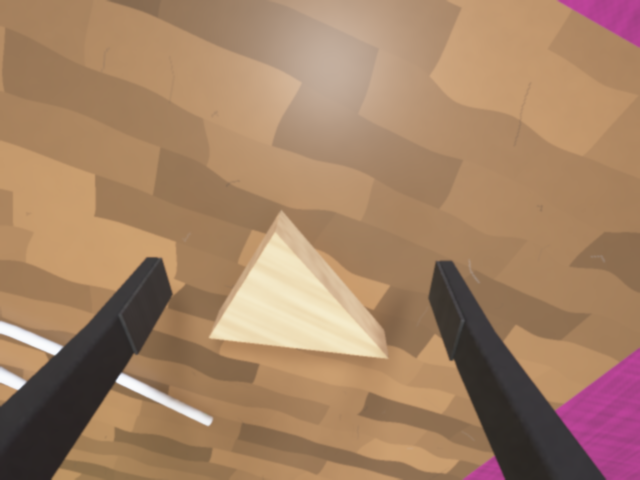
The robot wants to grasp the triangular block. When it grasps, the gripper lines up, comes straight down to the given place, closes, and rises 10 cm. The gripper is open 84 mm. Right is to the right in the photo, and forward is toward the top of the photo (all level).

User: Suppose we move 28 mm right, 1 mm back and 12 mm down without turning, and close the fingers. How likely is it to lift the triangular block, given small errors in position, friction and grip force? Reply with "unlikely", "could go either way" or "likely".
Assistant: unlikely
